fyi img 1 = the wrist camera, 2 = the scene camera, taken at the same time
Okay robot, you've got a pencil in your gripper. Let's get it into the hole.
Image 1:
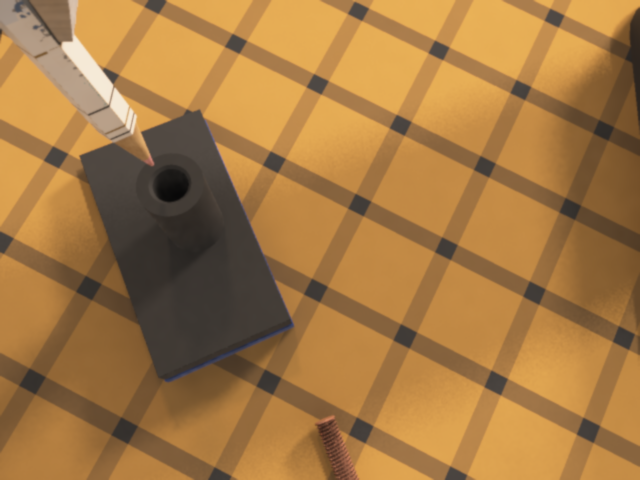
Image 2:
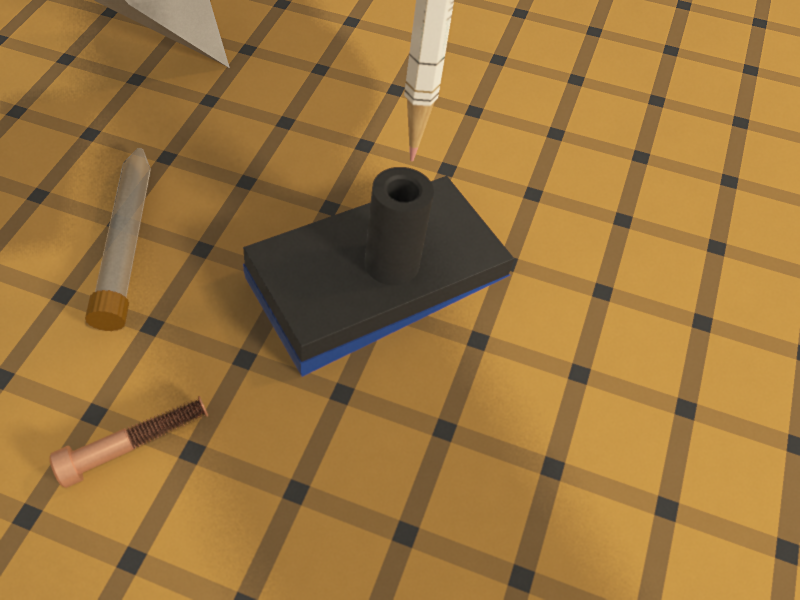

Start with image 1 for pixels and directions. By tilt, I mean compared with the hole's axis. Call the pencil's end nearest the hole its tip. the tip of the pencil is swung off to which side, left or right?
right
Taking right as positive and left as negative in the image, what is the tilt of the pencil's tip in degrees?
5°
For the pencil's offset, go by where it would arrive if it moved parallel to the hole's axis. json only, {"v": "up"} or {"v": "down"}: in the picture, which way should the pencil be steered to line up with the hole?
{"v": "down"}
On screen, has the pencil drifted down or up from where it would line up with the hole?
Up
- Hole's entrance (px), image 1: (169, 184)
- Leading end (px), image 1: (152, 164)
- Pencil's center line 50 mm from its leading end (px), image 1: (66, 64)
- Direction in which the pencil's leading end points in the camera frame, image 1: [0.08, 0.31, 0.95]
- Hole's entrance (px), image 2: (403, 188)
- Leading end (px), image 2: (411, 160)
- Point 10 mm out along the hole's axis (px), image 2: (406, 166)
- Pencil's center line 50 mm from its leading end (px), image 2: (432, 16)
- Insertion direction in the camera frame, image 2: [-0.10, 0.59, 0.80]
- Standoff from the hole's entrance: 10 mm
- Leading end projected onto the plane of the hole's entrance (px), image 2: (408, 182)
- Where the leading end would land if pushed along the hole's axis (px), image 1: (160, 177)
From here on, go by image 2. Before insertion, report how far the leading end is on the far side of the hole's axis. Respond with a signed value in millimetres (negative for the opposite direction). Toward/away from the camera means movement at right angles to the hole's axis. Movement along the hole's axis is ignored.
3
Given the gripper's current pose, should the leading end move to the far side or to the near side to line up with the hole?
Near side
